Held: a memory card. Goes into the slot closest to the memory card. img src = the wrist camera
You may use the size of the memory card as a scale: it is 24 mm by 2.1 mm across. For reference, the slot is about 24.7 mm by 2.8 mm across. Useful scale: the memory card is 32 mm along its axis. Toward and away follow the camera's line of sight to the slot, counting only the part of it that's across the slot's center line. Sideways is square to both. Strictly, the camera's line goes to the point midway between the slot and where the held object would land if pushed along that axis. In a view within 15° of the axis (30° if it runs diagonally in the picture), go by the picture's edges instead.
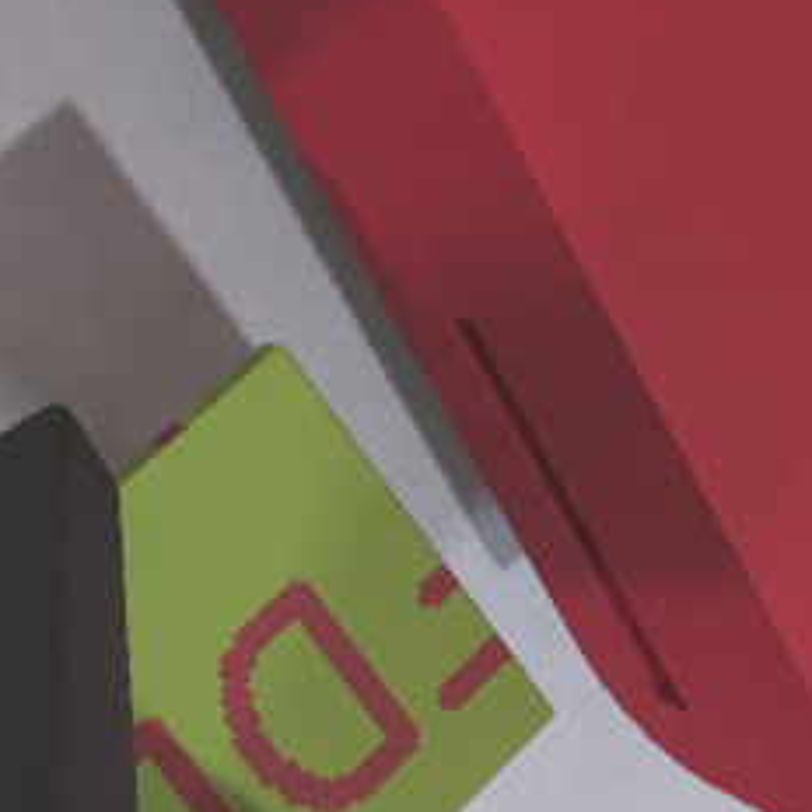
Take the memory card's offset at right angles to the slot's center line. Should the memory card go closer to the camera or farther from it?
Farther
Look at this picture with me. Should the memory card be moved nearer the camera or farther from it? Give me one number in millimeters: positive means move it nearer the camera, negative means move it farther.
-2.4 mm
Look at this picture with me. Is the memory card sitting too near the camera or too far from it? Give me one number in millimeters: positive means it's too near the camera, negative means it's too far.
+2.4 mm
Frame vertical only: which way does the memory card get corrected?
Toward the bottom
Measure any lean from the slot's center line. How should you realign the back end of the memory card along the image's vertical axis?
Tilt it up
